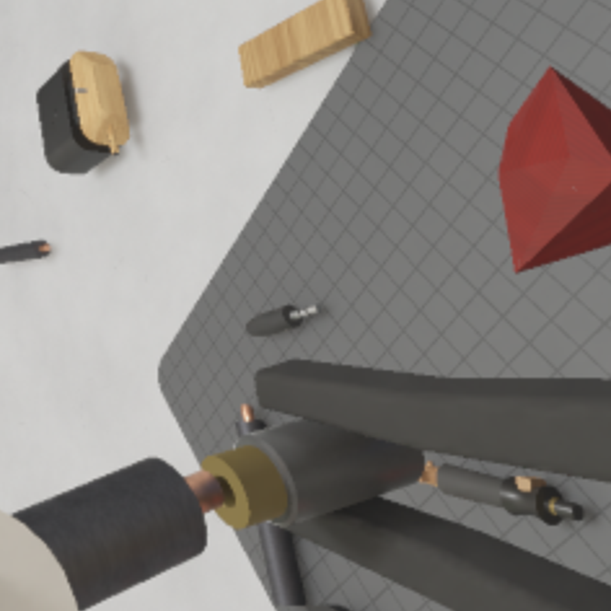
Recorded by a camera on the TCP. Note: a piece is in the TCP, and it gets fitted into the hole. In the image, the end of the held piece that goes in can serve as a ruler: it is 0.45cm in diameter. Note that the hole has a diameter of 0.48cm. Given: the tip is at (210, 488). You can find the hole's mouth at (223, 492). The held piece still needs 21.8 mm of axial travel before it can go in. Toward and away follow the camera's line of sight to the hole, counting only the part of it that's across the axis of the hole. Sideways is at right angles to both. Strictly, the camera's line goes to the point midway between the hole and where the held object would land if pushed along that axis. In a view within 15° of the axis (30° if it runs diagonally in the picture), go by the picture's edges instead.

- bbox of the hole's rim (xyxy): [213, 476, 234, 508]
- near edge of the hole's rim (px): (231, 489)
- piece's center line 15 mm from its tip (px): (113, 531)
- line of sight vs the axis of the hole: 57.5°
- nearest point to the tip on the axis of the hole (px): (106, 528)
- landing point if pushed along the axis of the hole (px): (349, 445)
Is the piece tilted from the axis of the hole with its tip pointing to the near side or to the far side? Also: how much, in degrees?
3.3° to the far side
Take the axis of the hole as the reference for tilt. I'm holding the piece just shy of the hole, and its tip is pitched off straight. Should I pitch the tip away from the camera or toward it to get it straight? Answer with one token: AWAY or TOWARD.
TOWARD
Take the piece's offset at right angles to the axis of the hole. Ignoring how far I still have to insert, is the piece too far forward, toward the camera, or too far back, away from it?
It's too far forward.
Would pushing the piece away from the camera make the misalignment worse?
No
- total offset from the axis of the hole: 32 mm
